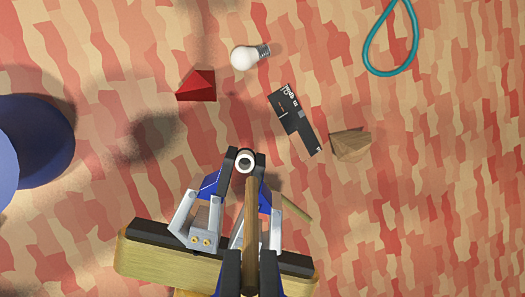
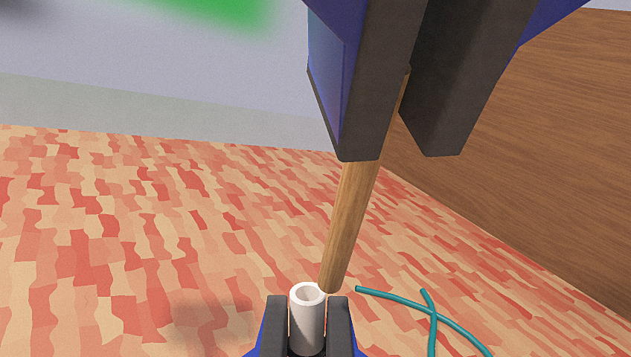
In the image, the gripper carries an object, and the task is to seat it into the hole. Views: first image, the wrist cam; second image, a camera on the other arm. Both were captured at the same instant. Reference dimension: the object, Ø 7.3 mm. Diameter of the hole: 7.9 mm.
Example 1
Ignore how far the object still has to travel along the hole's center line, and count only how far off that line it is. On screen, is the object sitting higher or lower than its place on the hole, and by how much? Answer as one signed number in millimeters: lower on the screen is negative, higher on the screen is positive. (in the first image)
-8.5 mm
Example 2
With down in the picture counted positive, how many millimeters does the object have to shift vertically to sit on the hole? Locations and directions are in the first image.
-8.5 mm
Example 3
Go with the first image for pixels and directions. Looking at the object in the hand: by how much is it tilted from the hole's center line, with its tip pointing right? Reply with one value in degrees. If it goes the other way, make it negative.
1
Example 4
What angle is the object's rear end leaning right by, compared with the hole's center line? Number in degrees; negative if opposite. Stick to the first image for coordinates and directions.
-1
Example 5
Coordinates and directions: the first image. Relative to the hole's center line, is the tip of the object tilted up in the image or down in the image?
Up
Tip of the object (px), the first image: (252, 181)
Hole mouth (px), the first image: (244, 163)
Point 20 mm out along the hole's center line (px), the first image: (244, 170)
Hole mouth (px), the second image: (307, 292)
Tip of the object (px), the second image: (329, 282)
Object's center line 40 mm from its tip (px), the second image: (354, 190)
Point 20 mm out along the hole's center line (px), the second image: (308, 238)
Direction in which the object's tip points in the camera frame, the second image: [-0.11, 0.70, 0.71]
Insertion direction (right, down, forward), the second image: [-0.03, 0.93, 0.36]
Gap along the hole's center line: 9.5 mm
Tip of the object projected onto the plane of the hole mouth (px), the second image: (328, 308)
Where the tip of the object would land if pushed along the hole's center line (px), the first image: (252, 177)
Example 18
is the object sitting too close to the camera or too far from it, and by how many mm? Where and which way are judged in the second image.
too close to the camera, 7.0 mm
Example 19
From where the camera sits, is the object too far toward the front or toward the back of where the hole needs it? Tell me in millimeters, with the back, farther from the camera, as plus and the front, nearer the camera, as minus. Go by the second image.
-7.0 mm
